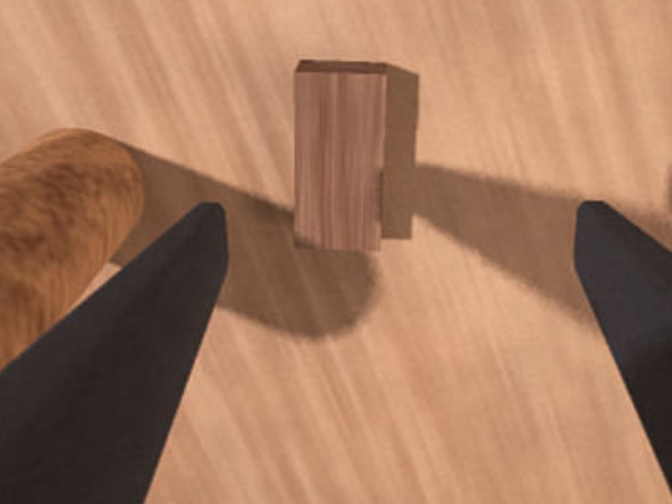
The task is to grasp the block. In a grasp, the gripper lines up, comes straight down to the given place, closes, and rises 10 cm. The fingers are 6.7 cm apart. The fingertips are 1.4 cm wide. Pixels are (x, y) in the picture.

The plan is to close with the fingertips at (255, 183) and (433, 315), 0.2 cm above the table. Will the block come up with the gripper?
No.
